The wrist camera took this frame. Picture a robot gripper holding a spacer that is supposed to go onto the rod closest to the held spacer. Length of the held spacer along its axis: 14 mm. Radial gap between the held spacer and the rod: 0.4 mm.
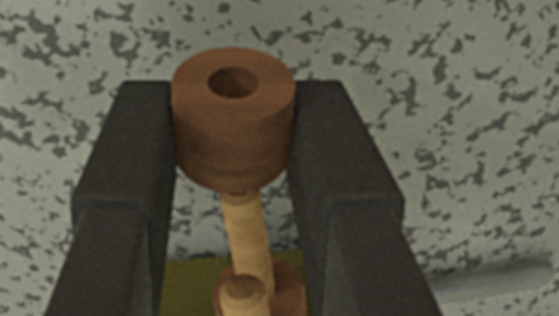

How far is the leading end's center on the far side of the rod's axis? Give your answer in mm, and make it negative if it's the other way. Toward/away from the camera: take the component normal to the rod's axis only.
-0.6

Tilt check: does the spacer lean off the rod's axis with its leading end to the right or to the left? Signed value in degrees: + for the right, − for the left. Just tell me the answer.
-8

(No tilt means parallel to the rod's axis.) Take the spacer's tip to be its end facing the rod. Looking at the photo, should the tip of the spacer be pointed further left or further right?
It should be pointed further right.

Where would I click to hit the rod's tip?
[238, 186]

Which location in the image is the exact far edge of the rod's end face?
[236, 177]

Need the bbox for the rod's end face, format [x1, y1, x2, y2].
[224, 176, 251, 196]

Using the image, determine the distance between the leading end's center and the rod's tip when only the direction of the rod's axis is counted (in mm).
8.2 mm

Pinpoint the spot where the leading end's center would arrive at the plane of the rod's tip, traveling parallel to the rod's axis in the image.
[238, 189]

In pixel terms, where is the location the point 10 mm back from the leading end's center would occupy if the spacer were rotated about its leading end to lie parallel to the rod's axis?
[223, 104]
